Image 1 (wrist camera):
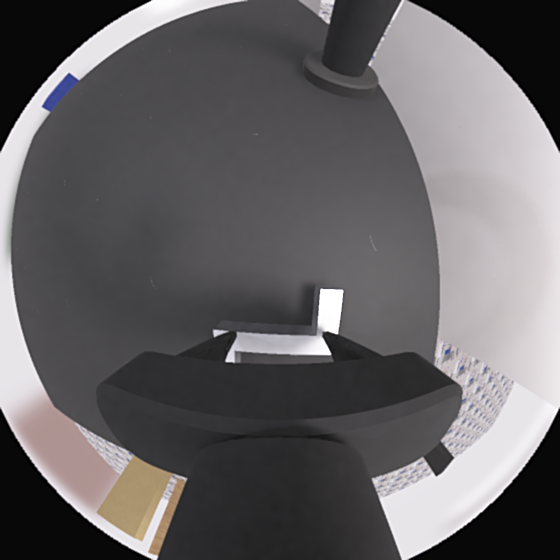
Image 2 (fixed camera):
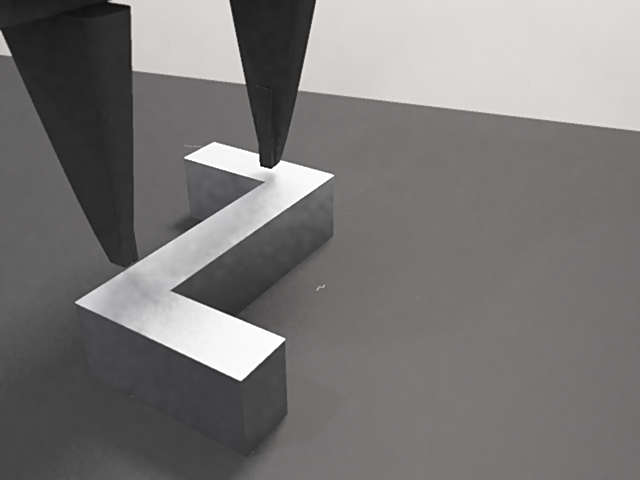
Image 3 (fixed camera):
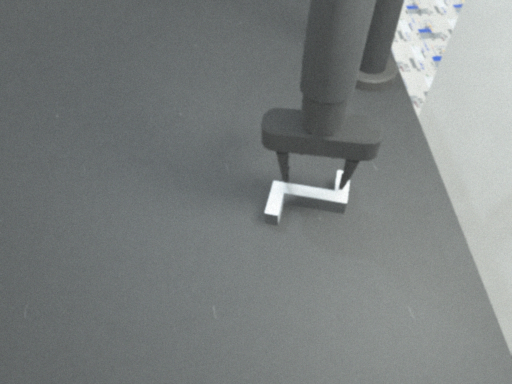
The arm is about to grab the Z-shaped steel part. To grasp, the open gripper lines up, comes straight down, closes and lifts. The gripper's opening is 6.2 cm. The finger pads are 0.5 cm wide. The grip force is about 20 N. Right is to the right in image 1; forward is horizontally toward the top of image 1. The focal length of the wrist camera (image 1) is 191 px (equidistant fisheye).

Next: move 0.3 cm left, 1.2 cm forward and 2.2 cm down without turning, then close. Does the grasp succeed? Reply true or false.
false

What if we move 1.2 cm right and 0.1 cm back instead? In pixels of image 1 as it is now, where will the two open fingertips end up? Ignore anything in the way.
(253, 336) and (338, 334)

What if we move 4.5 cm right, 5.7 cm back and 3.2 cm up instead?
(299, 422) and (379, 410)

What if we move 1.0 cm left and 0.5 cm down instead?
(226, 330) and (308, 332)

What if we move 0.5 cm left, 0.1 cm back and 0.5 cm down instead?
(231, 333) and (313, 334)

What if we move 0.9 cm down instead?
(239, 329) and (319, 329)
